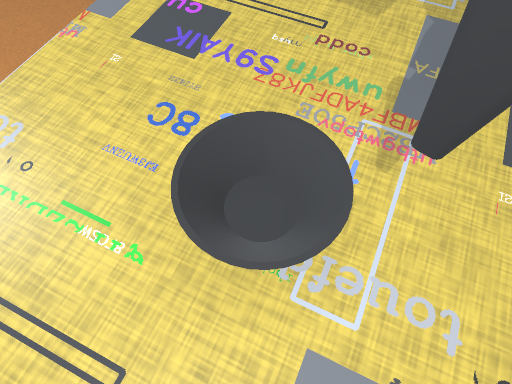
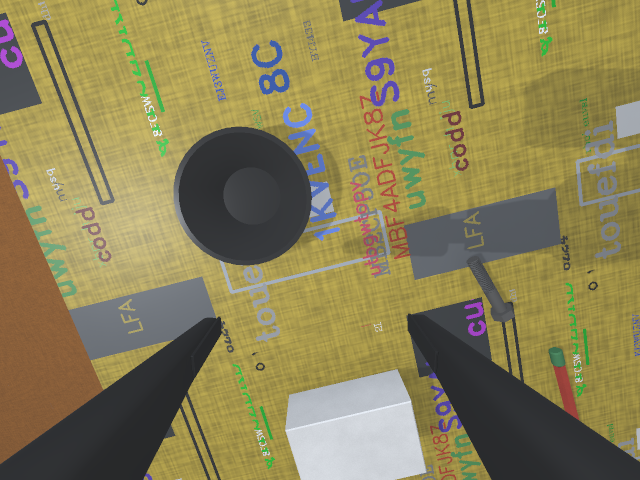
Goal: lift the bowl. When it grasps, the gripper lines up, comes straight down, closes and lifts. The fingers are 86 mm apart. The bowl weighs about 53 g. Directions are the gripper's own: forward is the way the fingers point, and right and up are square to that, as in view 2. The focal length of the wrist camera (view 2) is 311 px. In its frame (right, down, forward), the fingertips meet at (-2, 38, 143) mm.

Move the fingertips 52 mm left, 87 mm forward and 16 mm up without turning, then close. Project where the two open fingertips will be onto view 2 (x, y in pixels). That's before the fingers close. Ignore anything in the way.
(182, 250) and (301, 249)

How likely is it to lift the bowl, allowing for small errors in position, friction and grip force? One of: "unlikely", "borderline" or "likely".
unlikely
